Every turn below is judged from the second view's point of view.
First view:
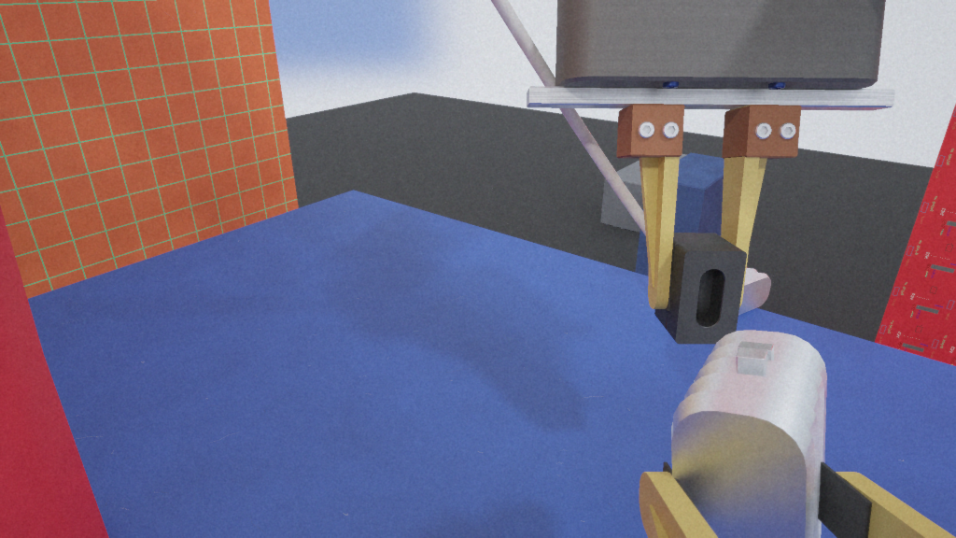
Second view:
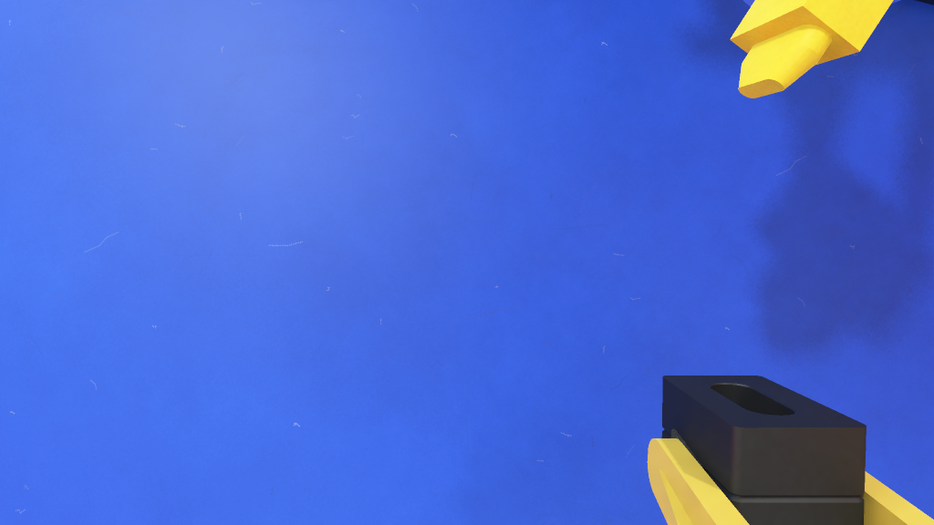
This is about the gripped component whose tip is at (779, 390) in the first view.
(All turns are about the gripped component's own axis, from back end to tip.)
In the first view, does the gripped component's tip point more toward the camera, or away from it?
Away

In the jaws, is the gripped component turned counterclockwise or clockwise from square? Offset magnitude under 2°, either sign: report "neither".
Clockwise
